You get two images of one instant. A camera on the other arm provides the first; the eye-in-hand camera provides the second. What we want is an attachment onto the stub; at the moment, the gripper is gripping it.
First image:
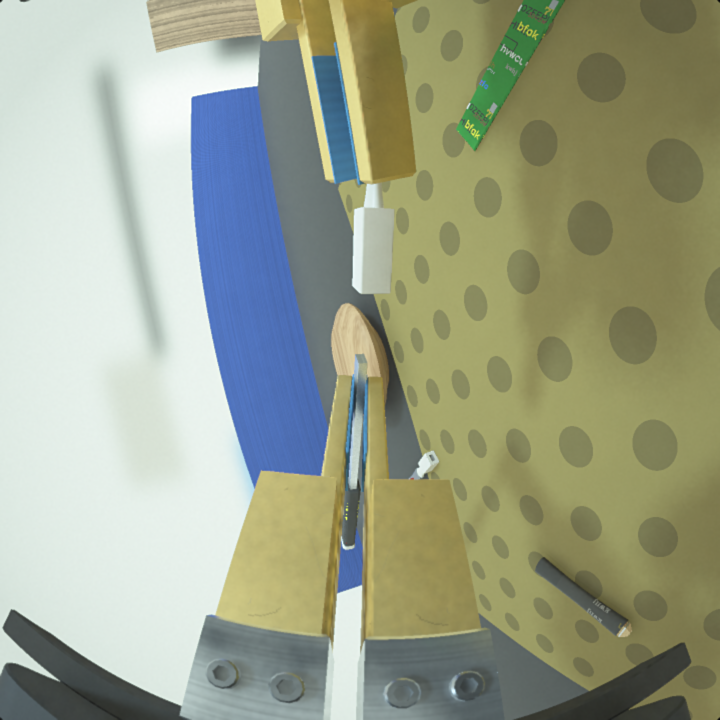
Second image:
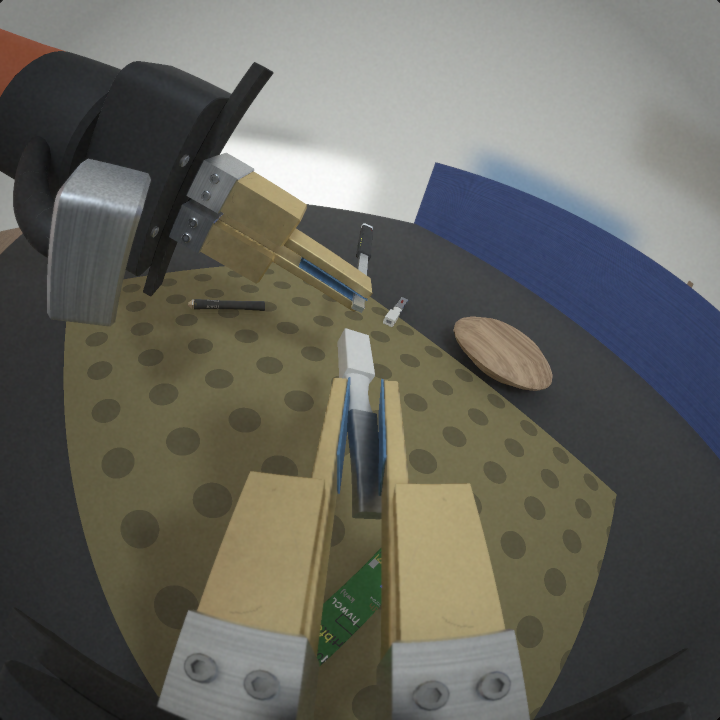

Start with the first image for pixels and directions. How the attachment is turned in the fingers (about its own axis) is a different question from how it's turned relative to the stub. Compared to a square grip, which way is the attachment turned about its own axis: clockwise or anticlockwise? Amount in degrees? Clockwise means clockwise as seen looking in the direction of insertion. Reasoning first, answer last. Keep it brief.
Across its leading end, its midline runs from (356, 290) to (385, 290)
Square in the fingers, that would run from (358, 291) to (382, 288)
So it's rolled about 24° clockwise
Final answer: clockwise, 24°
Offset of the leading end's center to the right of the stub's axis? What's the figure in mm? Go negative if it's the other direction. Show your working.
Leading end at (370, 290), stub at (361, 358)
Gap along the axis ≈ 21.4 mm
Pushed straight on, it lands at (365, 358)
Its miss has a component of 4.1 px to the right
Scale that way ≈ 3.37 px/mm
Offset = 4.1 / 3.37 = 1.2 mm
Final answer: 1.2
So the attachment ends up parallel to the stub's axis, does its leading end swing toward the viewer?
no
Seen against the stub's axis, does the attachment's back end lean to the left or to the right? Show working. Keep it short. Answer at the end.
Leading end at (370, 290)
20 mm back along its center line: (373, 214)
If it were straight, that would be at (376, 215)
The difference has a component of 3.1 px to the left
At about 4.0 px/mm, that's 3.1 / 4.0 = 0.8 mm
Its back end leans asin(0.8 / 20) = 2° that way, so its leading end points to the right
Final answer: left
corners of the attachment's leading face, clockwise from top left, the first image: (352, 286), (379, 286), (391, 294), (360, 294)
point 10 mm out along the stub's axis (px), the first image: (363, 328)
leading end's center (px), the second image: (353, 338)
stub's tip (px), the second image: (357, 308)
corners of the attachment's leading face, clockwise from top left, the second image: (344, 327), (369, 335), (360, 349), (337, 342)
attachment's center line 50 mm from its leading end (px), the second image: (364, 450)
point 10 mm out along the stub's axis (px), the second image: (356, 320)
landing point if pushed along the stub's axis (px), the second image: (356, 310)
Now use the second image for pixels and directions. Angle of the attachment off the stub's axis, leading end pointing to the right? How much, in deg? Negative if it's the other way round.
-8
